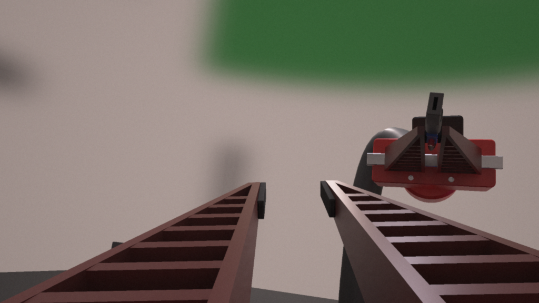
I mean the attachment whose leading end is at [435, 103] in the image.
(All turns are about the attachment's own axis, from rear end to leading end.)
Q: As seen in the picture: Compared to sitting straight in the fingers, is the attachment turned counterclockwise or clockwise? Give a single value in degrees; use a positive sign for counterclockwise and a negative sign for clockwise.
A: -8
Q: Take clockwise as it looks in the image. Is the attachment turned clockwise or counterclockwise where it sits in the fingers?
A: clockwise
